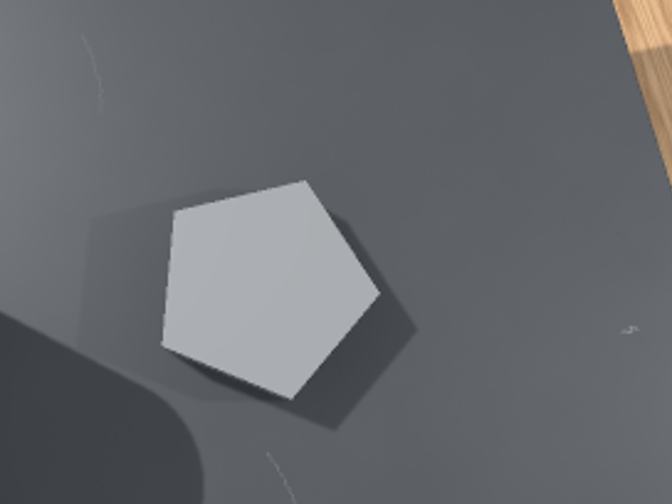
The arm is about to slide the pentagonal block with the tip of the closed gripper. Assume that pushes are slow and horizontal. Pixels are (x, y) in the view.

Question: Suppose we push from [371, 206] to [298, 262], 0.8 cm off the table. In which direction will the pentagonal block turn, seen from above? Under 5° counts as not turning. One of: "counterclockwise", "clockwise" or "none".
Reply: none
